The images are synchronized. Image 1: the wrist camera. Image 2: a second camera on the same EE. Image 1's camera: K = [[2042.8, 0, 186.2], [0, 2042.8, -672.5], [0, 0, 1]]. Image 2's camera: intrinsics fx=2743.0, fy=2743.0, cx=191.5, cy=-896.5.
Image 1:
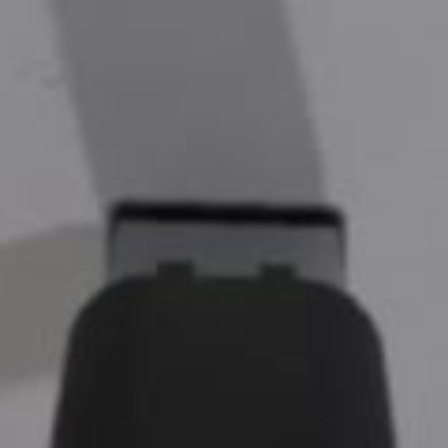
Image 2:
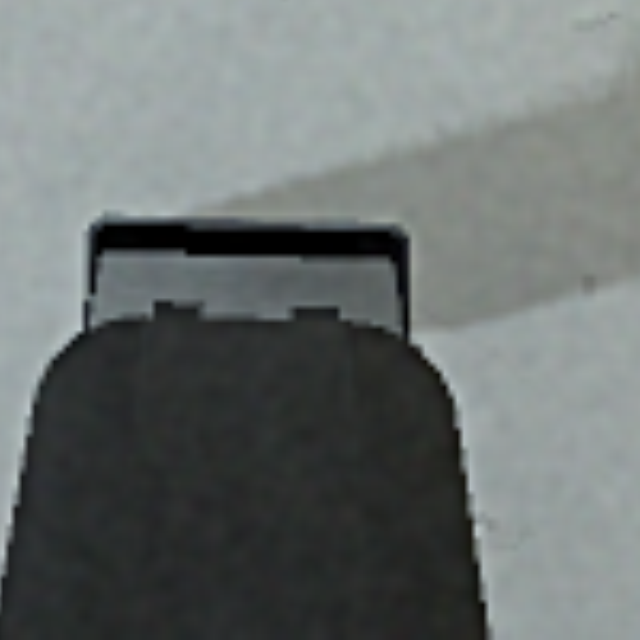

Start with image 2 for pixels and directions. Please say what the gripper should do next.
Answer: It's lined up and straight, so push it straight in.
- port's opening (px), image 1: x=226, y=254
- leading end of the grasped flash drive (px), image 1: x=226, y=264
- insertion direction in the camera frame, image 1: [0.03, 0.00, 1.00]
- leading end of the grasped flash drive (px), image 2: x=246, y=308
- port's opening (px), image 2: x=247, y=290
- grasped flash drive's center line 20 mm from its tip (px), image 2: x=242, y=570
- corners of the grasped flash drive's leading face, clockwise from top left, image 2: x=99, y=249, x=395, y=257, x=393, y=368, x=98, y=360
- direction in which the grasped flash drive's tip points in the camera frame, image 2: [0.03, 0.00, 1.00]
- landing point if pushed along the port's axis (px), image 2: x=246, y=293
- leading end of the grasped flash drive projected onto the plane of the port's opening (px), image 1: x=226, y=252
